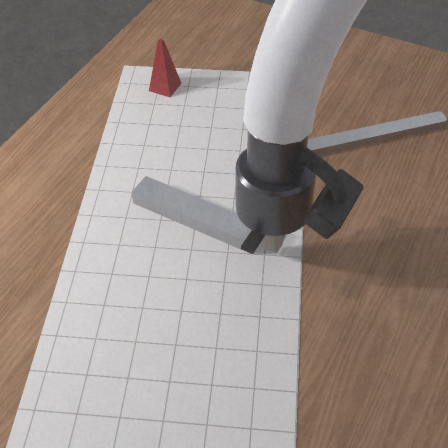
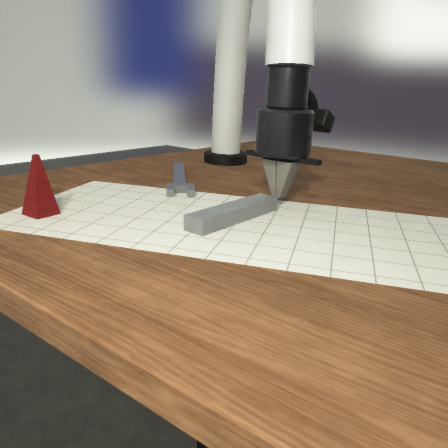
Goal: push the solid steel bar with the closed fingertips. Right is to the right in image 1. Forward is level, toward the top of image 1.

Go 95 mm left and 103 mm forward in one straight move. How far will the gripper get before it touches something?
About 10 mm
